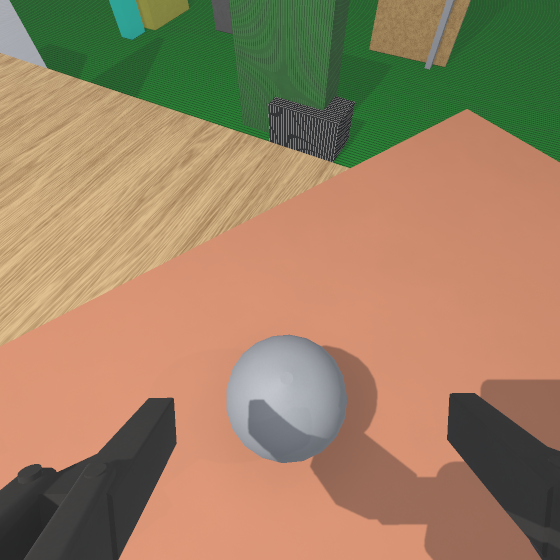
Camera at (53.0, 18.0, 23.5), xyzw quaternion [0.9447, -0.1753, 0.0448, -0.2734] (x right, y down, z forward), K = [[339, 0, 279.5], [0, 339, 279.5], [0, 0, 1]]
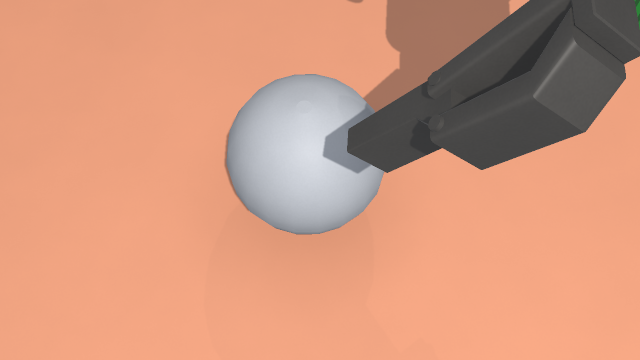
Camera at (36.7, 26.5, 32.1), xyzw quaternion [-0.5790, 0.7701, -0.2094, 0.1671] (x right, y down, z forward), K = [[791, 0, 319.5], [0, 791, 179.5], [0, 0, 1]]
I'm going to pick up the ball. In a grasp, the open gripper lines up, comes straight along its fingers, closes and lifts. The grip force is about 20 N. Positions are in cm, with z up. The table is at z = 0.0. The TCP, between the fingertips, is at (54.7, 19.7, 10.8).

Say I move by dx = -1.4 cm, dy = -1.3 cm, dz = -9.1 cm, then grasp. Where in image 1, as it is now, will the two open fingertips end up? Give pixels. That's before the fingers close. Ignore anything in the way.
(199, 483) and (373, 481)

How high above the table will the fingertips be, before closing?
1.7 cm

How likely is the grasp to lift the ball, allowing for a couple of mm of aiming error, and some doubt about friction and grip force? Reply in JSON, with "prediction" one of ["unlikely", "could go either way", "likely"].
{"prediction": "unlikely"}
